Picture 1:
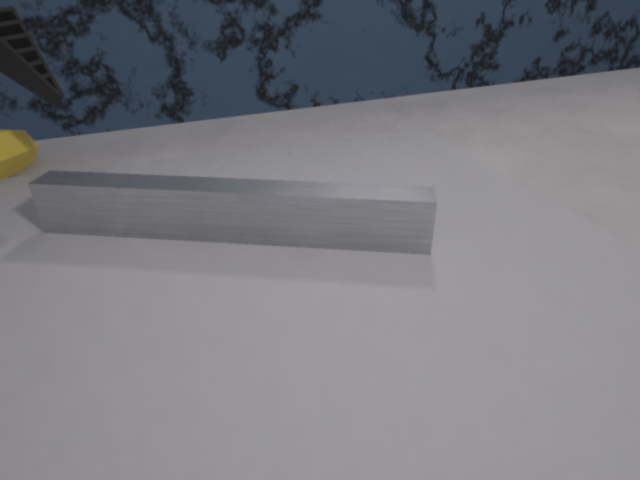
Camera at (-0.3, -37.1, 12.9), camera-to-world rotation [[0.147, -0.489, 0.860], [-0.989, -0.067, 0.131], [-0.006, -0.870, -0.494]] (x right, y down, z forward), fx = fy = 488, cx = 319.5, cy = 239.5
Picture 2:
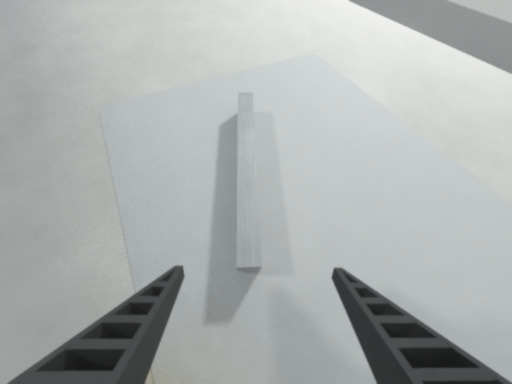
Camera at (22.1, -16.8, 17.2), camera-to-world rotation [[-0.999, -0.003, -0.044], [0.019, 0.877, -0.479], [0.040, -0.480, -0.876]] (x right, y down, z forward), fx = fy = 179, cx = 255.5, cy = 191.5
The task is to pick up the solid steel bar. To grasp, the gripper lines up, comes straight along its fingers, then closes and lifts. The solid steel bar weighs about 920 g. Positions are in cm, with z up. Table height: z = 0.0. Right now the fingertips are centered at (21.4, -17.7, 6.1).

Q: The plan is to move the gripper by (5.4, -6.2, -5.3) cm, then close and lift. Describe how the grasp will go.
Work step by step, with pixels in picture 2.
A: Open fingertips: (155, 207) and (242, 209)
Their height above the table: 0.8 cm
Way in: a finger hits the solid steel bar at (244, 235).
Answer: A finger hits the solid steel bar on the way in.
